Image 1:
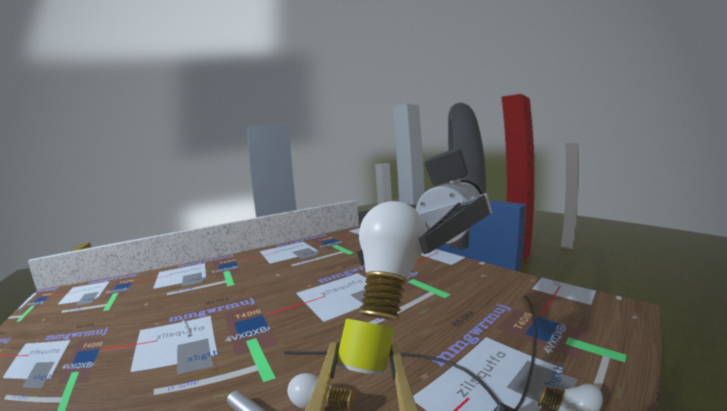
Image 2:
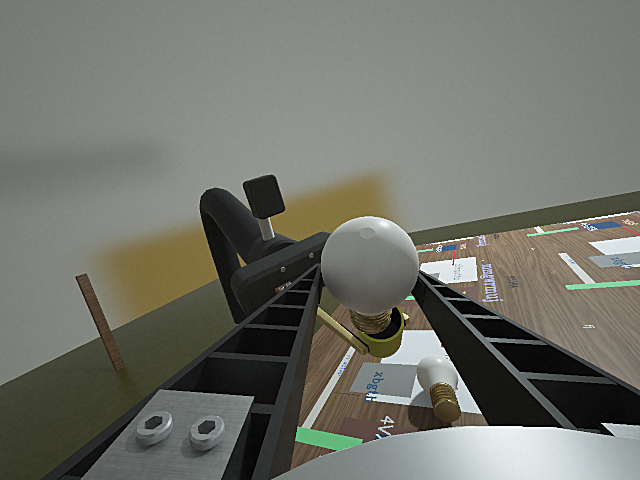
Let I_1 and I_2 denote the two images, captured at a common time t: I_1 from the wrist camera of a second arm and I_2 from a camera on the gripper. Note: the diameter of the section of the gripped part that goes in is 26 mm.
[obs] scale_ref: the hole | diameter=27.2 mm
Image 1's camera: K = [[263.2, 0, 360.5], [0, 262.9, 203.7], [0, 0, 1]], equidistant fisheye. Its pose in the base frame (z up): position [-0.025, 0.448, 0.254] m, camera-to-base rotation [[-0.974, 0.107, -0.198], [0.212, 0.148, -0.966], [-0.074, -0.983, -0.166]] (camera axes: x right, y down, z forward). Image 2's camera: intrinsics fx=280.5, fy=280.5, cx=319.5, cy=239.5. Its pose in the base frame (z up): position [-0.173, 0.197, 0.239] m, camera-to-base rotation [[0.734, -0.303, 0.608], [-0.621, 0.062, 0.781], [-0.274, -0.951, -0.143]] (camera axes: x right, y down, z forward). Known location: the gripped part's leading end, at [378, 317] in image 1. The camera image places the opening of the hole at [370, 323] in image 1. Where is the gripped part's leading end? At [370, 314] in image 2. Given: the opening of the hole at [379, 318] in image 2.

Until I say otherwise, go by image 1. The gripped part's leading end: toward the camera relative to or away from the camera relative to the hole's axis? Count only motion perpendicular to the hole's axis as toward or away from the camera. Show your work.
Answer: Image 1: leading end at [378, 317], hole at [370, 323]
Image 2: leading end at [370, 314], hole at [379, 318]
Let g be the gap along the axis, d the offset away from image 1's camera, and s the offset to the right in image 1
s ≈ 4.4 mm
In image 1 it looks 5.1 mm out along the axis: 1.0 g - 0.03 d = 5.1
In image 2 it looks 1.8 mm out along the axis: 0.42 g - 0.7 d - 0.57 s = 1.8
Solving: g = 5.0 mm, d = -3.2 mm
Final answer: Toward

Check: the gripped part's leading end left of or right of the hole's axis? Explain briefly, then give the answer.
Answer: Leading end at [378, 317], hole at [370, 323]
Gap along the axis ≈ 5.0 mm
Pushed straight in, it lands at [377, 324]
Its miss has a component of 7.3 px right
Scale that way ≈ 1.64 px/mm
Offset = 7.3 / 1.64 = 4.5 mm
Final answer: Right

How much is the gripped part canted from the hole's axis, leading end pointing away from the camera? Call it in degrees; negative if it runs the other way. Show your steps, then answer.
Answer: Leading end at [378, 317]
50 mm back along its center line: [392, 241]
If it were straight, that would be at [392, 241]
The difference has a component of 0.3 px away from the camera
At about 0.52 px/mm, that's 0.3 / 0.52 = 0.6 mm
Its rear end leans asin(0.6 / 50) = 1° that way, so its leading end points toward the camera
Final answer: -1

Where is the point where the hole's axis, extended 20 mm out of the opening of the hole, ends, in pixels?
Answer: [376, 293]

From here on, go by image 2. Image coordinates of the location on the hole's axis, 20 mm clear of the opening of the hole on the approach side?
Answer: [379, 303]

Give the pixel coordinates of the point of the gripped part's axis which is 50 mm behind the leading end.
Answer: [368, 269]

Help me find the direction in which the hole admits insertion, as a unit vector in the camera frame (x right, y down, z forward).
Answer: [0.17, 0.64, 0.75]

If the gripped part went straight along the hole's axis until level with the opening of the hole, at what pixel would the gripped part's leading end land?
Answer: [370, 318]

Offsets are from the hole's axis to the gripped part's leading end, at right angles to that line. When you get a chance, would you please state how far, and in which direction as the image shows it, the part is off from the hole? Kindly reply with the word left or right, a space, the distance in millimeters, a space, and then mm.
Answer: left 5.5 mm

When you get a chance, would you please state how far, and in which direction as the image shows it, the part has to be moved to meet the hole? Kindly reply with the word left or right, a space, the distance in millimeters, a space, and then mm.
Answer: right 5.5 mm
